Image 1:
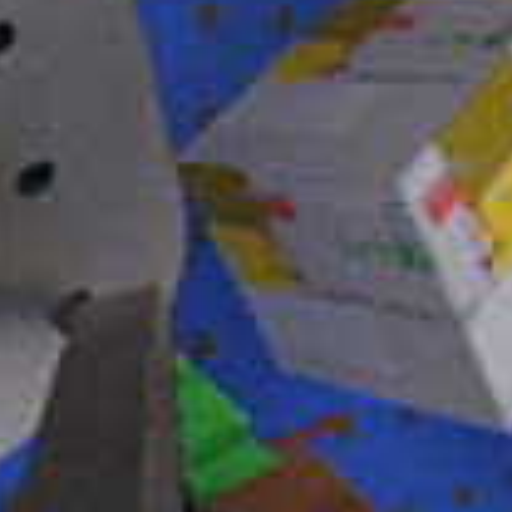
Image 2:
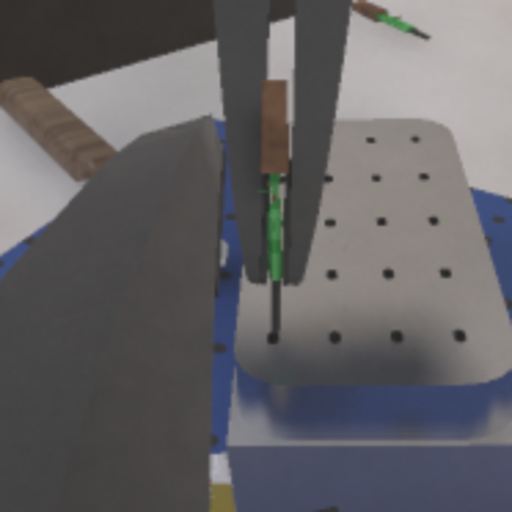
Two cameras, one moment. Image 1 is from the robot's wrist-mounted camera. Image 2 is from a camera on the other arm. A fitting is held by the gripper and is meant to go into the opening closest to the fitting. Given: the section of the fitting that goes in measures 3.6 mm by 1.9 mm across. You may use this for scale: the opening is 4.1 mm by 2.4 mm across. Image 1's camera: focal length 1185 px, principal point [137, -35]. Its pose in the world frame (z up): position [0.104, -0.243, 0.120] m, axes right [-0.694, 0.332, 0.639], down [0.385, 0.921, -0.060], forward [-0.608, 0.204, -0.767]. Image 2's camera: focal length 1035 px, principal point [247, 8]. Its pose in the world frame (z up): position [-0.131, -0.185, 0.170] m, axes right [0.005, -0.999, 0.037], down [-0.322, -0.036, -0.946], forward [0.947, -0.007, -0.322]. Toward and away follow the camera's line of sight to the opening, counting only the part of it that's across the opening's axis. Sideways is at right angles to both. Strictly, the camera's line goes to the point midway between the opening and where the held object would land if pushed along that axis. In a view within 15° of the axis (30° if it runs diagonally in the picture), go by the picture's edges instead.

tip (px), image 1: [68, 313]
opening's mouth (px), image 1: [73, 309]
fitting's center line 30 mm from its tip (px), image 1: [231, 480]
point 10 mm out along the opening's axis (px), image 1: [148, 338]
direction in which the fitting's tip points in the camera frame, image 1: [-0.41, -0.10, 0.91]
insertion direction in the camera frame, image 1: [-0.66, -0.03, 0.75]
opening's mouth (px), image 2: [272, 337]
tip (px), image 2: [275, 329]
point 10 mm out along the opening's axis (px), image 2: [270, 297]
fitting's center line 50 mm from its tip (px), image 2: [274, 96]
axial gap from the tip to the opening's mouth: 1 mm
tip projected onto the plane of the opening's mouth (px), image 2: [276, 334]
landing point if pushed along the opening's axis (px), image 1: [60, 310]

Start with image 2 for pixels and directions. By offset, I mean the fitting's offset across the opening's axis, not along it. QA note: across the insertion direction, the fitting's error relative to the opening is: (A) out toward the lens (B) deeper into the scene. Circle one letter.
B

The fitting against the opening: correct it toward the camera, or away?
toward the camera

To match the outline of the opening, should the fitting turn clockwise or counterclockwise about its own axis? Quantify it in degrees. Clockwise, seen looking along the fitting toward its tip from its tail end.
Hard to tell from this view: somewhere between 15° clockwise and 18° counterclockwise. I'd look again from closer, or from another side.

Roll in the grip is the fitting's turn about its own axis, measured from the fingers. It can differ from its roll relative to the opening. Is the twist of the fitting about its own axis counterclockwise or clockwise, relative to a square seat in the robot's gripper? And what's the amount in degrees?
Unclear from this view: probably between 15° clockwise and 18° counterclockwise. A closer look or another angle would help.

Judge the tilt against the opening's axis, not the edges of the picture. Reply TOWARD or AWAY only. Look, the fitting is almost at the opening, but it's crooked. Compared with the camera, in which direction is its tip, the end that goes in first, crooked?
TOWARD

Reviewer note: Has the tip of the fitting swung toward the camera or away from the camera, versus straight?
The tip has swung 17° toward the camera.

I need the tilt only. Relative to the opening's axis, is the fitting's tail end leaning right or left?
right

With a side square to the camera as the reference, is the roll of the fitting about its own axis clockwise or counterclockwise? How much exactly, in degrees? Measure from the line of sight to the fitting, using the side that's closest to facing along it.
Hard to tell from this view: probably between 18° clockwise and 43° counterclockwise. A closer look or another angle would help.

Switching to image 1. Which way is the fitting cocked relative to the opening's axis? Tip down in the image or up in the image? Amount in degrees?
up, 11°

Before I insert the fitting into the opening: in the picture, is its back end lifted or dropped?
Dropped
